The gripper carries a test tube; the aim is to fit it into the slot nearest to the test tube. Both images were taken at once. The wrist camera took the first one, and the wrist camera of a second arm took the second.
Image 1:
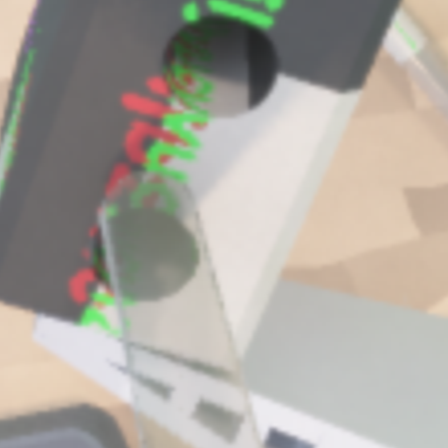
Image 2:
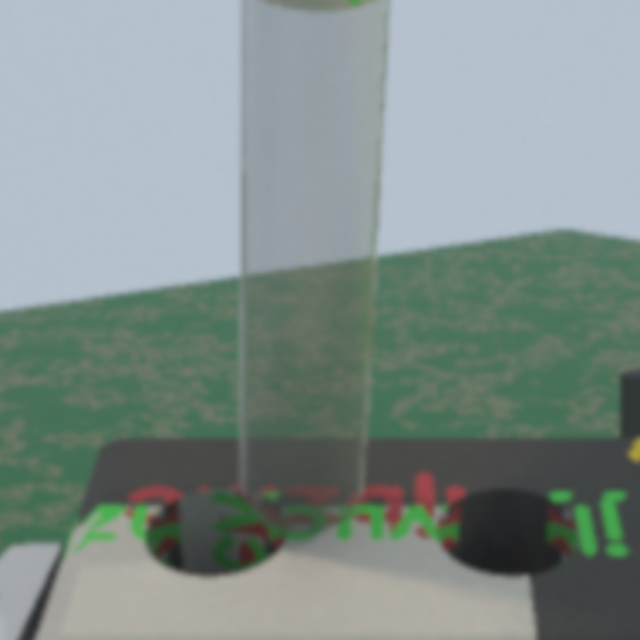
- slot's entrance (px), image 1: (143, 255)
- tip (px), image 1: (147, 208)
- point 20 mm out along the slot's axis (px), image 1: (134, 400)
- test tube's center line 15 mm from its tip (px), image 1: (170, 310)
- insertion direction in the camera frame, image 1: [0.01, -0.44, 0.90]
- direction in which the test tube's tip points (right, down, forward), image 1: [-0.15, -0.43, 0.89]
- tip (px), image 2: (302, 494)
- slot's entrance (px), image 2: (217, 530)
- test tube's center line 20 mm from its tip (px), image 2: (309, 246)
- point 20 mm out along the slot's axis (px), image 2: (201, 259)
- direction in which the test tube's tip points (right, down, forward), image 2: [-0.05, 0.86, 0.52]
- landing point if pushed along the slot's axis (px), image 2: (303, 516)
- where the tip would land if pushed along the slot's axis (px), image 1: (147, 197)

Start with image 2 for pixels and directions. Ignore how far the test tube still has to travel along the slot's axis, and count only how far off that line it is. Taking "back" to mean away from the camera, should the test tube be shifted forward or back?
forward

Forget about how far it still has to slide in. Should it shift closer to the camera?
Yes

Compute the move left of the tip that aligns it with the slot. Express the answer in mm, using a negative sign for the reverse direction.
5.7

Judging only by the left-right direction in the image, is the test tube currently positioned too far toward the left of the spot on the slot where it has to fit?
No

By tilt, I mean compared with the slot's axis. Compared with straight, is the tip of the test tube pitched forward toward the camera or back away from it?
The tip is pitched back away from the camera.

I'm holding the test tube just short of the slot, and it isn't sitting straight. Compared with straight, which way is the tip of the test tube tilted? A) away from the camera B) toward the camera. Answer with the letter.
A

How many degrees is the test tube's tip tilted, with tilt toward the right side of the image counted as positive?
-2°

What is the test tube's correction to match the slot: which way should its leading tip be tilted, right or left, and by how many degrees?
Right, 2 degrees

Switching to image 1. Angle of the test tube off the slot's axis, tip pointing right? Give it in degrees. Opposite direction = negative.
-9
